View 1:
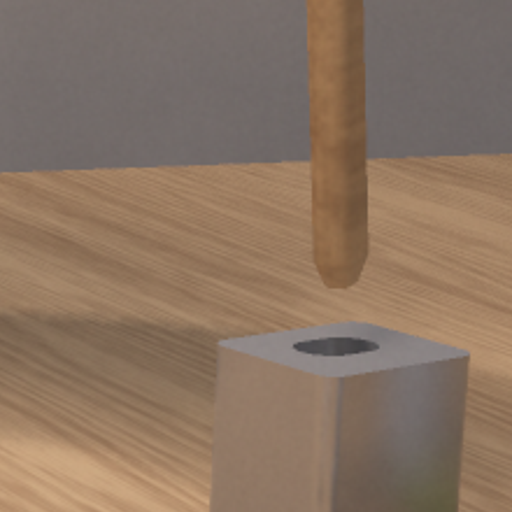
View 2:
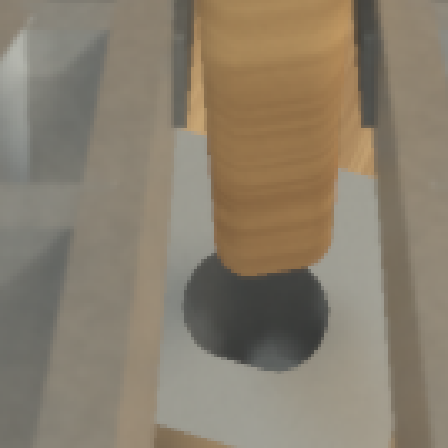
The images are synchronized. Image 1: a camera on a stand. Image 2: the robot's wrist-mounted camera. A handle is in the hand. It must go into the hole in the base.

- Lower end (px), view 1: [341, 283]
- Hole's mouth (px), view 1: [336, 346]
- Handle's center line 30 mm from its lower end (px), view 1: [337, 83]
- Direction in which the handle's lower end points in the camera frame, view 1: [0.01, 0.96, 0.30]
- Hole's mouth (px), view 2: [255, 308]
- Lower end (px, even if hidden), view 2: [273, 247]
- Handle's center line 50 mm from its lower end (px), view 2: [273, 34]
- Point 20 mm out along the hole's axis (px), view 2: [229, 234]
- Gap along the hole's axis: 10.5 mm
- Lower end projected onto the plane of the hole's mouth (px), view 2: [285, 285]
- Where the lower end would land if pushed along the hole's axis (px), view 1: [337, 351]
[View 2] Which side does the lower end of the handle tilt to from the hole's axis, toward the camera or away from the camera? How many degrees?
Away, 4 degrees
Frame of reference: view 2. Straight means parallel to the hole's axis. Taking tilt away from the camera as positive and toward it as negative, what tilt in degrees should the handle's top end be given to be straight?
+4°
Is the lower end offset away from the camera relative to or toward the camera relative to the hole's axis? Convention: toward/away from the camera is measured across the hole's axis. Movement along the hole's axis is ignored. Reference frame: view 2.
Away
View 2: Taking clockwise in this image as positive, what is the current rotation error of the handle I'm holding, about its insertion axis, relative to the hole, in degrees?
-24°
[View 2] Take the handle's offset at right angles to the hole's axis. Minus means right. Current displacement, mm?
-3.4 mm
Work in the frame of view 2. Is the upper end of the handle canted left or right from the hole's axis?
Right
